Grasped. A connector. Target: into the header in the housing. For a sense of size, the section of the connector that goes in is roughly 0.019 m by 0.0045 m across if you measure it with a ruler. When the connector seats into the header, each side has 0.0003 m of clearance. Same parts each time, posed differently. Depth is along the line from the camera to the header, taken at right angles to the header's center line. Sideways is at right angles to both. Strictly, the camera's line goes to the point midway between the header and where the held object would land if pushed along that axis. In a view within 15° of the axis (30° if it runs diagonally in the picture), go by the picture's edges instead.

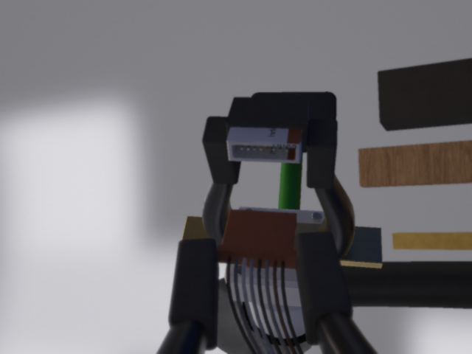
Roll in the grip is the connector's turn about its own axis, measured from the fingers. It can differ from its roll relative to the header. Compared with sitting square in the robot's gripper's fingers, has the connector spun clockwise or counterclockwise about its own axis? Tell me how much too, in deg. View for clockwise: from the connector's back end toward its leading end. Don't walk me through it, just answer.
0°
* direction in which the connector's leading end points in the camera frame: [0.16, -0.64, 0.75]
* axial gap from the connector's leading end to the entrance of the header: 21 mm

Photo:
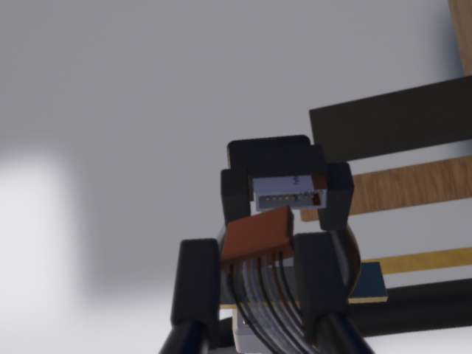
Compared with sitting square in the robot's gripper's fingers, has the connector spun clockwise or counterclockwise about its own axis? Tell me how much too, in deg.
23° counterclockwise
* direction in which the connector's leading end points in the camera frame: [0.12, -0.58, 0.81]
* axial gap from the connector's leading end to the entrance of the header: 13 mm

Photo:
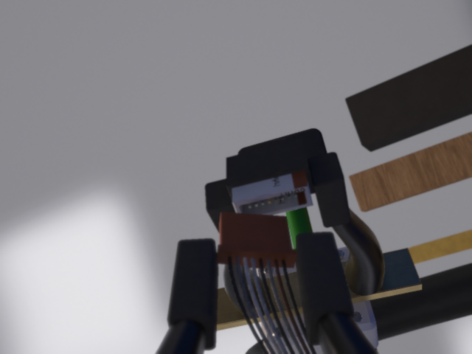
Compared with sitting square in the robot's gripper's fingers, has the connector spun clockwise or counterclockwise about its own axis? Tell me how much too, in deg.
10° clockwise
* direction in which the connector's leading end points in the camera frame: [-0.03, -0.57, 0.82]
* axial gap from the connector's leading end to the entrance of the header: 5 mm

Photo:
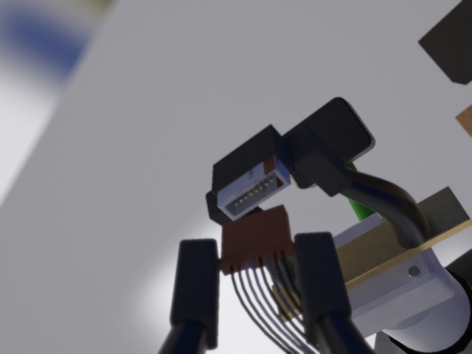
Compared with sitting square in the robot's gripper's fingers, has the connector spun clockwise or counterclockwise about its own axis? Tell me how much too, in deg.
20° counterclockwise
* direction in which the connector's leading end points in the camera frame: [0.00, -0.57, 0.82]
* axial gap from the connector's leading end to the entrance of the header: 11 mm

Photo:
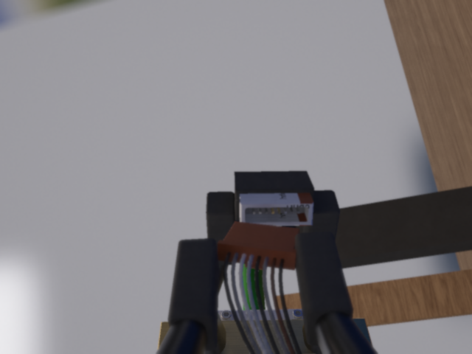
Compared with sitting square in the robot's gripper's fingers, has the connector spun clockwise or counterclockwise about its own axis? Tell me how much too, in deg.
5° clockwise
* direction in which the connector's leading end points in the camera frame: [0.24, -0.30, 0.93]
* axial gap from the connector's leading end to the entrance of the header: 10 mm

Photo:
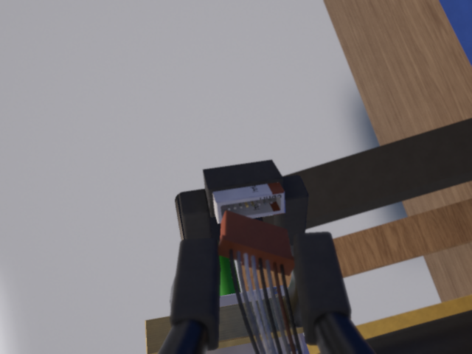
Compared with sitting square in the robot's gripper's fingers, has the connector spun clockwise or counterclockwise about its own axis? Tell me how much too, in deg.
24° clockwise
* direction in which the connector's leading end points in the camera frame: [0.00, -0.43, 0.90]
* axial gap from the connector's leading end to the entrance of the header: 16 mm

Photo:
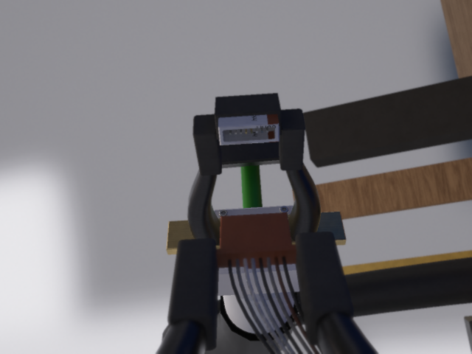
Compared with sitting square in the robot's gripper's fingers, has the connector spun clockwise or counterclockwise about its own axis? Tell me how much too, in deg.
0°
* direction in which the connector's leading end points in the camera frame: [-0.01, -0.56, 0.83]
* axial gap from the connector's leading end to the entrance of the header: 50 mm

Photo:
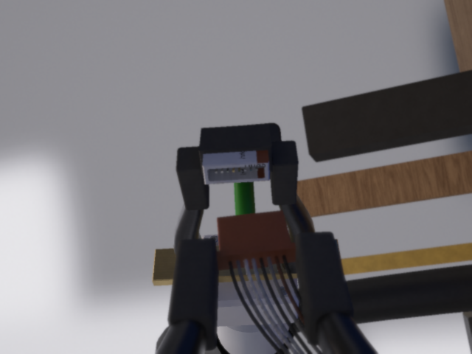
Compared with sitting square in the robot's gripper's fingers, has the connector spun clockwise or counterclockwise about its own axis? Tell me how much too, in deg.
0°
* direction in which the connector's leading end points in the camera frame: [-0.09, -0.57, 0.81]
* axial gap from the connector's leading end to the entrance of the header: 29 mm
